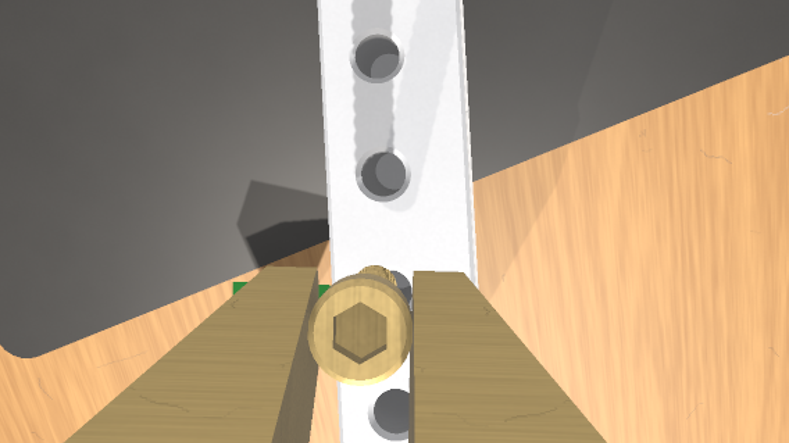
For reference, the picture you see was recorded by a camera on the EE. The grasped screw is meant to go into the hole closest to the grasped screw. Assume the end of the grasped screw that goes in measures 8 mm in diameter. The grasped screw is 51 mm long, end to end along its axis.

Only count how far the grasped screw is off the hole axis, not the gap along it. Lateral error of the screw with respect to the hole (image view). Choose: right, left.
Left
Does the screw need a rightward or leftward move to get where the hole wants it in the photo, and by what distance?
Rightward, 1.9 mm
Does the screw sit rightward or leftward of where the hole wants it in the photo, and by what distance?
Leftward, 1.9 mm
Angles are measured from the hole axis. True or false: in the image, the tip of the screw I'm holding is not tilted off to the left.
False
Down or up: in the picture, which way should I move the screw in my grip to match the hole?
down
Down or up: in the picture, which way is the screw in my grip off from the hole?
up
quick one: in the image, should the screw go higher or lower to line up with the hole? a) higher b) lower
b
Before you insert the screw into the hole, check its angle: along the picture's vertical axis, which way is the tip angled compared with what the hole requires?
Down
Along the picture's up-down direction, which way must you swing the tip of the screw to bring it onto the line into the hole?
Upward
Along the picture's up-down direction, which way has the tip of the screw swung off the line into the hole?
Downward
